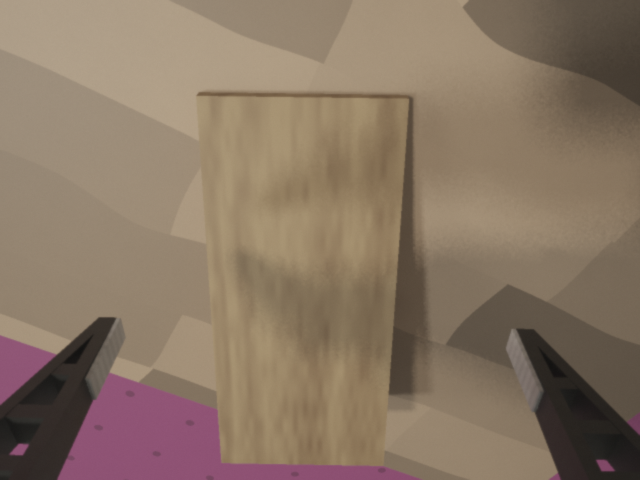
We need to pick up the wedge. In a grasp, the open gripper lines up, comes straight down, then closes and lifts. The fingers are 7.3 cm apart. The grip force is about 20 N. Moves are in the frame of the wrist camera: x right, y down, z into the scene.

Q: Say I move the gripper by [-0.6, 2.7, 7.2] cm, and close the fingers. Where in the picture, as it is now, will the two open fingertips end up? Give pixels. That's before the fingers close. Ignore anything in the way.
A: [189, 372] and [410, 378]

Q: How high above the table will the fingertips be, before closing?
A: 0.3 cm

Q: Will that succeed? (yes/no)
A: yes

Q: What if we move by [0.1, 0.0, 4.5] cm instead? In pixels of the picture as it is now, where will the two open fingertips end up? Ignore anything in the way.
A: [190, 299] and [452, 307]

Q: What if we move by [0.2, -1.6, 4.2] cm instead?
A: [189, 243] and [457, 251]

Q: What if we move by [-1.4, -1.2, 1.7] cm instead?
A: [91, 262] and [419, 272]

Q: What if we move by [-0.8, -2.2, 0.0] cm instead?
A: [81, 209] and [466, 220]

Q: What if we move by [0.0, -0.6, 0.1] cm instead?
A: [124, 295] and [507, 306]
